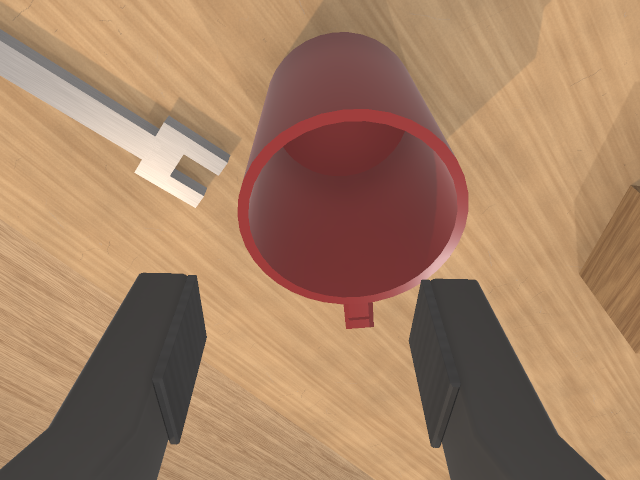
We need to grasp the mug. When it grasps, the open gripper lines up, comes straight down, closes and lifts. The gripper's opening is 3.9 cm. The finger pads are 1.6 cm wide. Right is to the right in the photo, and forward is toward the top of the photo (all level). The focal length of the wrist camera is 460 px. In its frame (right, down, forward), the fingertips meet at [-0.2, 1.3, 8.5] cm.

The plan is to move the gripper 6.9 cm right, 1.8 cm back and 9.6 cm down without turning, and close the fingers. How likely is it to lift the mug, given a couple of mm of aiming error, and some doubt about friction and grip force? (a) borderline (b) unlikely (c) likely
b
